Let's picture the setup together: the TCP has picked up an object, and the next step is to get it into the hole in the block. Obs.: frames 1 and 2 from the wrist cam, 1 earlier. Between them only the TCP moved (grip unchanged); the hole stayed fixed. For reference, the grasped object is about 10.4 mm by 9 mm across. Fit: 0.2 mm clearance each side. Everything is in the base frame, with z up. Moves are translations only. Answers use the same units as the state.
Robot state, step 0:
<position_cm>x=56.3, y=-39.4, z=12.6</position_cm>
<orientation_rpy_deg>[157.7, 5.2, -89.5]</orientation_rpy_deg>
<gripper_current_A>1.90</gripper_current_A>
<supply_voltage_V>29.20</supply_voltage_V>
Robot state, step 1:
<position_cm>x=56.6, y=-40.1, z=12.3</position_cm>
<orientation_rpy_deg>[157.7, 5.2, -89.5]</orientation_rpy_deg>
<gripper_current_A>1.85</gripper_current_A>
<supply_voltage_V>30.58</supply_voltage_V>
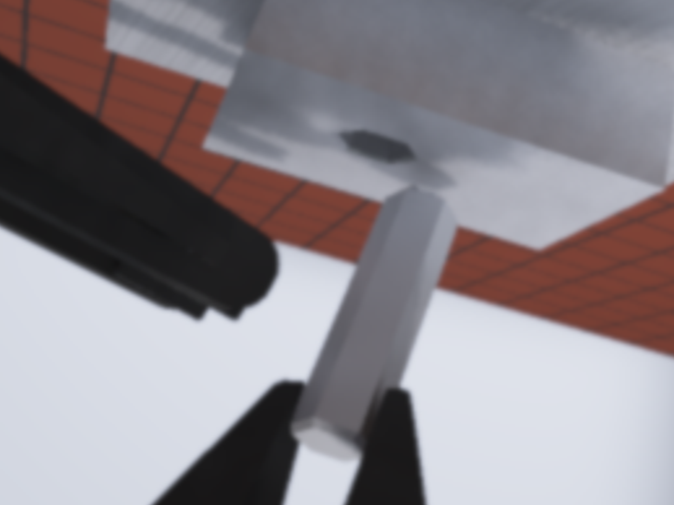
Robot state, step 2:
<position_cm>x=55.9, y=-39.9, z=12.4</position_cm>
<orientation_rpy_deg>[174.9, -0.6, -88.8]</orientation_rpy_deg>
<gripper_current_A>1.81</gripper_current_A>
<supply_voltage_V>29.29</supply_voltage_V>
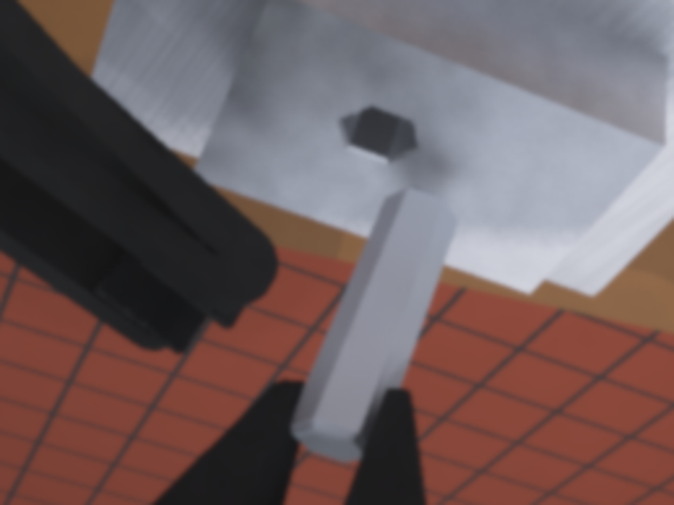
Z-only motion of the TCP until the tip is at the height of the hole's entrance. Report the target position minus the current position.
x=0.0, y=0.0, z=-0.3
